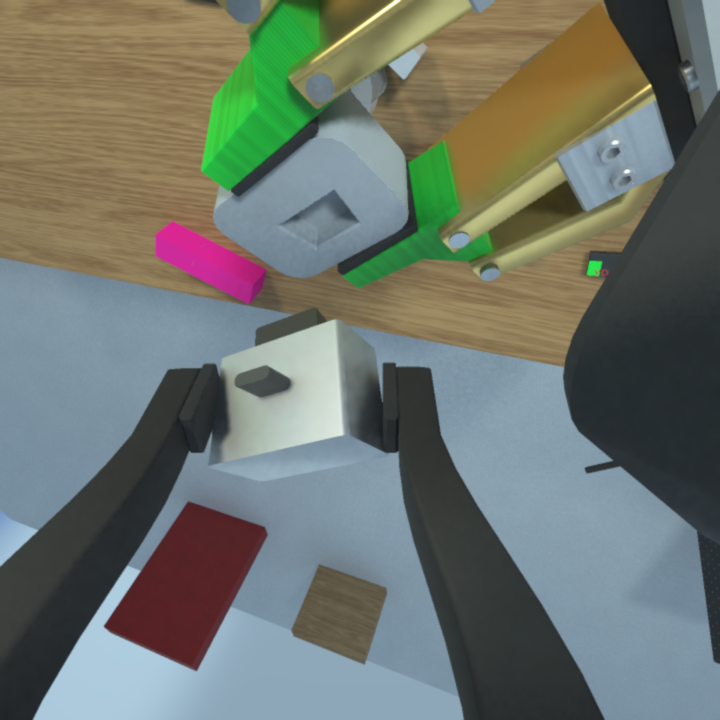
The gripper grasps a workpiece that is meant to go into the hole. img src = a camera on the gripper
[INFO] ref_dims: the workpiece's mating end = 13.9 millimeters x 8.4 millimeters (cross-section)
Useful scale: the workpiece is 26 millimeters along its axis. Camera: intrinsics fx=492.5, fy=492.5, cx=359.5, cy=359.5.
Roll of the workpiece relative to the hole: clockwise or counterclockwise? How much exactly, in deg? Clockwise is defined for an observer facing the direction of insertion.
10.0° clockwise
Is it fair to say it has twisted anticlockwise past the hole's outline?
No
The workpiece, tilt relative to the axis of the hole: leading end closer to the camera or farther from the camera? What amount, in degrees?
1.1° closer
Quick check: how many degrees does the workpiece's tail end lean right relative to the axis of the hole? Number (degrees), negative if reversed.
4.0
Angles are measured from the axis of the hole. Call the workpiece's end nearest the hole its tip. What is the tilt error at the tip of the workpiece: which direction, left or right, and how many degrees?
Left, 4.0°
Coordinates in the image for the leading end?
[298, 326]
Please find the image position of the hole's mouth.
[321, 223]
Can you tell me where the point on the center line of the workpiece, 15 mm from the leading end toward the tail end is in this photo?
[298, 399]
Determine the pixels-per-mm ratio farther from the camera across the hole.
3.2
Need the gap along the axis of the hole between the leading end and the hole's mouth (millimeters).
26.6
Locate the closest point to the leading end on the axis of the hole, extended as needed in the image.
[315, 327]
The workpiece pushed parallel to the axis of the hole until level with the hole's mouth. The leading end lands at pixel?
[306, 222]
